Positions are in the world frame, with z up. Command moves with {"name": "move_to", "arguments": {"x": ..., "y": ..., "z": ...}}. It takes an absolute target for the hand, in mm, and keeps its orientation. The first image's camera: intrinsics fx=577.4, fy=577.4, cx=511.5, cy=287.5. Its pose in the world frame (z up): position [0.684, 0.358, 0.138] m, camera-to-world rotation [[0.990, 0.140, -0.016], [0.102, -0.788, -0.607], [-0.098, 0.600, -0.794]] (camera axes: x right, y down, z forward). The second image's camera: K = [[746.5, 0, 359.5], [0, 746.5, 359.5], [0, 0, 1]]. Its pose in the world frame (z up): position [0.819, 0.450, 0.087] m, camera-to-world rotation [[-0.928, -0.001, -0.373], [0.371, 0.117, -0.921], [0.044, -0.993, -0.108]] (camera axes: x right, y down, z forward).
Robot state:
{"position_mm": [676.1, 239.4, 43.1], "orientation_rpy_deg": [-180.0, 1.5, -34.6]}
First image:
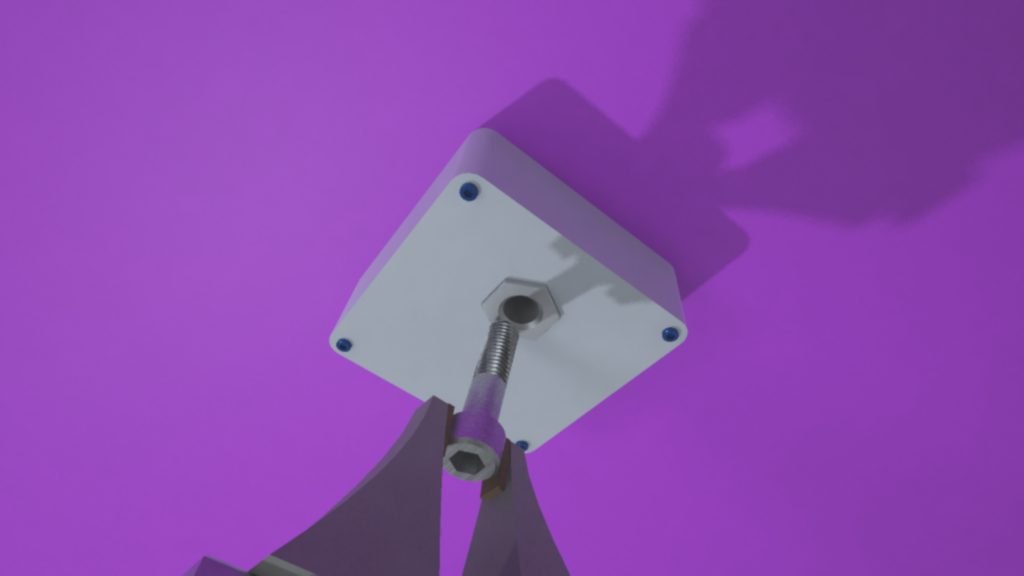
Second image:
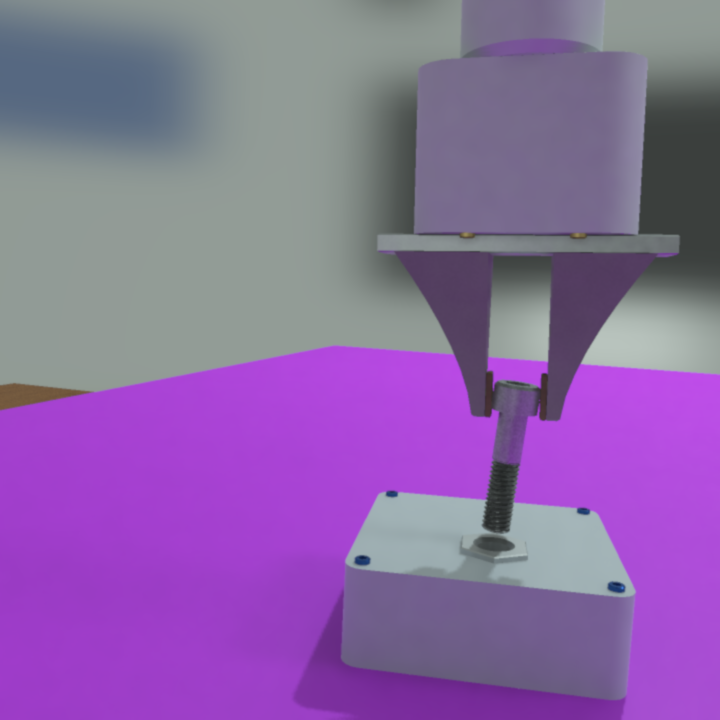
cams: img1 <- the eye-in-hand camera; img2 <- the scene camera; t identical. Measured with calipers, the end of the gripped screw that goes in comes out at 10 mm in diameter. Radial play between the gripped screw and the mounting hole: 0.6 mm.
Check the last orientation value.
[-180.0, 1.5, -34.6]
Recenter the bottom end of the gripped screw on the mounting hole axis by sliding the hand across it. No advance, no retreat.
{"name": "move_to", "arguments": {"x": 680.4, "y": 245.7, "z": 43.1}}
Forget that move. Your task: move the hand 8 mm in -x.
{"name": "move_to", "arguments": {"x": 668.1, "y": 239.4, "z": 43.1}}
